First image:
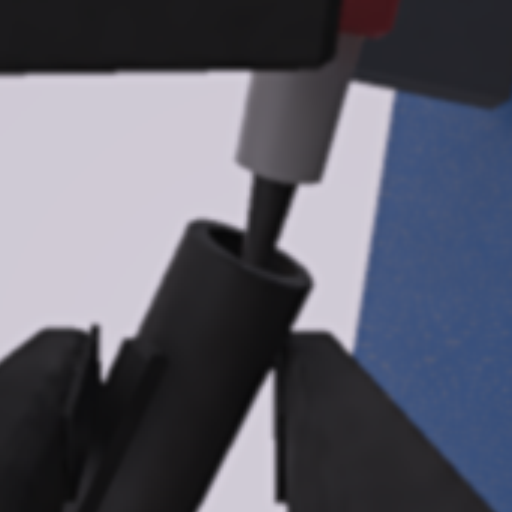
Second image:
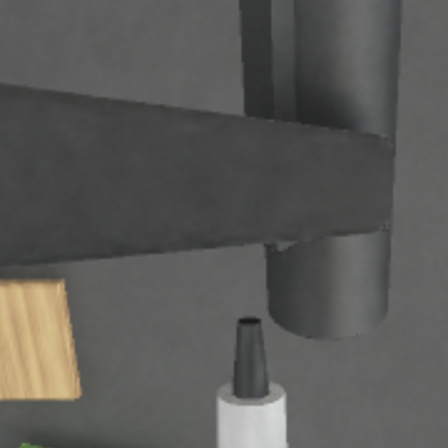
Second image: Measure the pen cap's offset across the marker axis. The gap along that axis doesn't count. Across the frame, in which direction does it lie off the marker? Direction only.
right

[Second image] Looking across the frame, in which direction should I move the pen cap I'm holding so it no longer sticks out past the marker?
To the left.

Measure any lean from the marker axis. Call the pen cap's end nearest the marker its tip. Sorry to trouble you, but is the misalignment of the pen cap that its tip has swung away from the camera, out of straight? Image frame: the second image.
Yes

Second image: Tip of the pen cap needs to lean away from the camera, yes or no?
No
